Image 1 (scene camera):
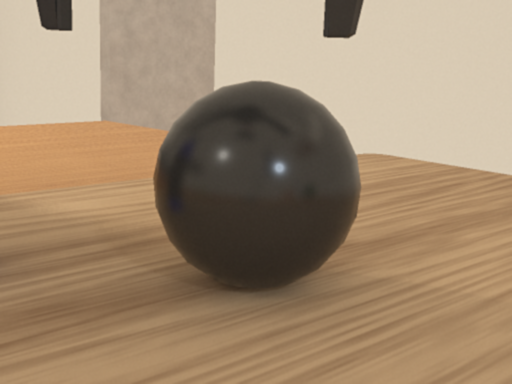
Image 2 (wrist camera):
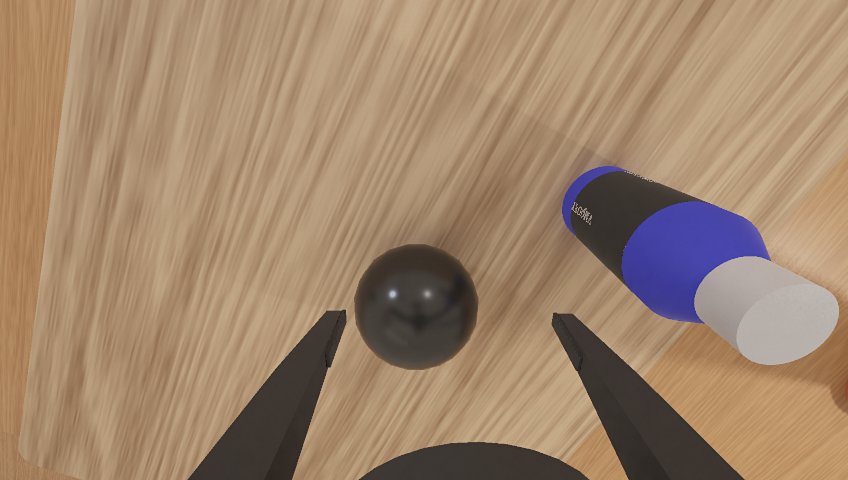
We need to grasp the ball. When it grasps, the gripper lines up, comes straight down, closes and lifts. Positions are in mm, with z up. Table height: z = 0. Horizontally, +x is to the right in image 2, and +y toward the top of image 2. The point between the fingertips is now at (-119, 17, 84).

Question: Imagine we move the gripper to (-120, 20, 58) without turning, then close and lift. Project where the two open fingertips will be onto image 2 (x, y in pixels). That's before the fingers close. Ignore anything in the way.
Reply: (356, 280) and (535, 282)

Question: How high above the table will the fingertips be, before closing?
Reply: 58 mm

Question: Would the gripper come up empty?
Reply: Yes
